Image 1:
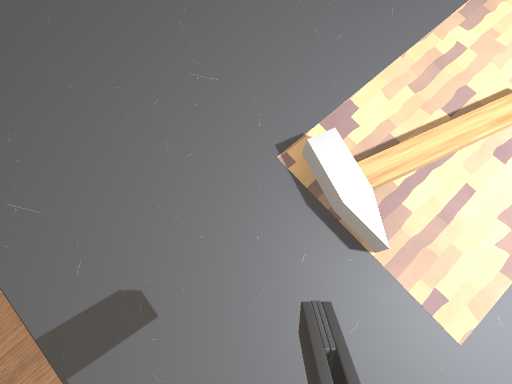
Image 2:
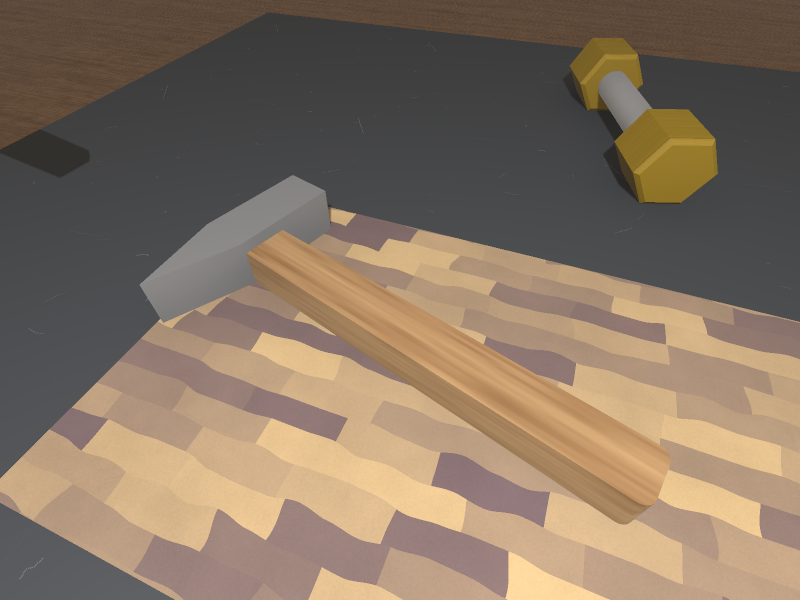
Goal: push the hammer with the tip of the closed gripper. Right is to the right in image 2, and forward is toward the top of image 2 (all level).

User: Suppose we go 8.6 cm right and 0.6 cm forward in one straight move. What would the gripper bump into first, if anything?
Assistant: Nothing
